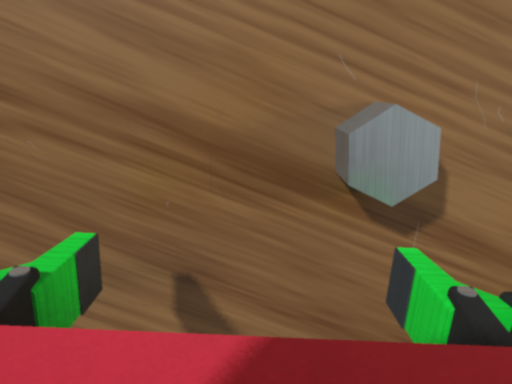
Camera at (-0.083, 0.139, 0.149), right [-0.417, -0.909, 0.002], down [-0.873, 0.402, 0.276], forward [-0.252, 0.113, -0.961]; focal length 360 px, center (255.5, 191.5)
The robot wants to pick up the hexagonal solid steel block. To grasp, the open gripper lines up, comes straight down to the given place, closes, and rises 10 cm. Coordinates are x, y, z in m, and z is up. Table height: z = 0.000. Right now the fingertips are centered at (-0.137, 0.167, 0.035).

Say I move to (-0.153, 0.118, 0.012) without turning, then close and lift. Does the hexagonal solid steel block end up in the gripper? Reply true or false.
false

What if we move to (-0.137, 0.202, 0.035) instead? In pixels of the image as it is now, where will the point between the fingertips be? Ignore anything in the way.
(160, 304)

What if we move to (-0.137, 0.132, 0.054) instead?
(353, 255)

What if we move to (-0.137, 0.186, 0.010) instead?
(208, 256)

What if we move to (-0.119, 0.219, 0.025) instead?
(103, 271)

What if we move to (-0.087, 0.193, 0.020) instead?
(126, 164)

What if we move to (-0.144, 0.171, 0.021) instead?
(246, 268)

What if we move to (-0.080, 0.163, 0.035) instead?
(179, 115)

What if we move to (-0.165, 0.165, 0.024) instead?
(281, 310)
